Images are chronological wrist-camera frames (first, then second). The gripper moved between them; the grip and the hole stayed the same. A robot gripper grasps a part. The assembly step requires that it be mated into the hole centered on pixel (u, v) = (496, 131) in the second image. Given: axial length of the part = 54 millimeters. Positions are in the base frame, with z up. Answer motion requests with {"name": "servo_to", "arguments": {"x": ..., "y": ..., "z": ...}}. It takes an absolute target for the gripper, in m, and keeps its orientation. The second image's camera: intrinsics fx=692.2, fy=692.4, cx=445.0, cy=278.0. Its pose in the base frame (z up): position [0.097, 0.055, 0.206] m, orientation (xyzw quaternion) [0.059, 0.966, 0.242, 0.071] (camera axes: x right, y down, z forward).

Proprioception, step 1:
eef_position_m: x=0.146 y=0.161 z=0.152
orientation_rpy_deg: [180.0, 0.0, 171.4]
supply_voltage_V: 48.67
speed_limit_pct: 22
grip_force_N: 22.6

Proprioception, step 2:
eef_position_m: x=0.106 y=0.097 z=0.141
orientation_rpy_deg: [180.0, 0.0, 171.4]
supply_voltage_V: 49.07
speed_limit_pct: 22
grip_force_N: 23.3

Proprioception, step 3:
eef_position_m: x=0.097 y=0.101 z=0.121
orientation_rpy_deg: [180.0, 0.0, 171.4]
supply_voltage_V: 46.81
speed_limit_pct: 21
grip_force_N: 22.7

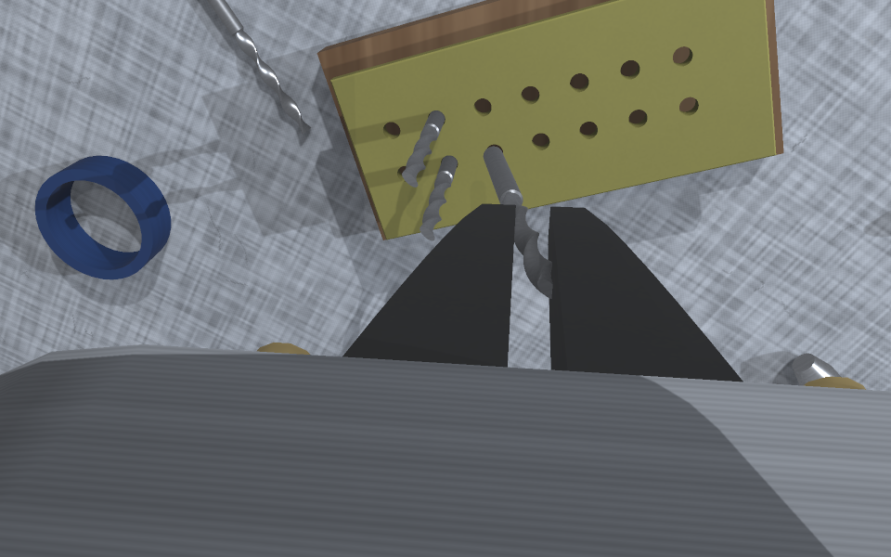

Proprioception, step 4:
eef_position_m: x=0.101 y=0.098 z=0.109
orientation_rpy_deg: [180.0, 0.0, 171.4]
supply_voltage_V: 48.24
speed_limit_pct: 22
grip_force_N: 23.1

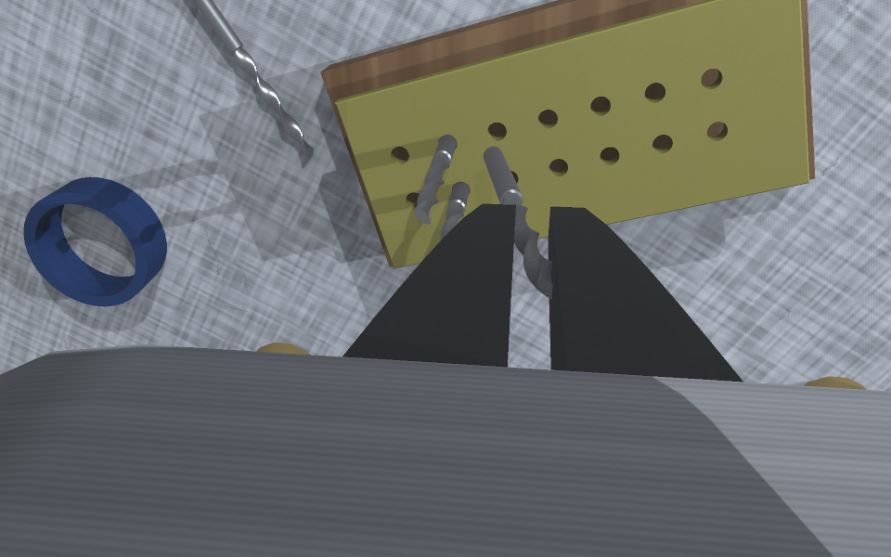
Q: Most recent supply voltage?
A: 48.24 V
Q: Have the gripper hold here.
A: {"name": "servo_to", "arguments": {"x": 0.101, "y": 0.098, "z": 0.109}}
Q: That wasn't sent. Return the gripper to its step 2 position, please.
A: {"name": "servo_to", "arguments": {"x": 0.106, "y": 0.097, "z": 0.141}}
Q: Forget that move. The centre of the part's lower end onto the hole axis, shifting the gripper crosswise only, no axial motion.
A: {"name": "servo_to", "arguments": {"x": 0.101, "y": 0.099, "z": 0.109}}
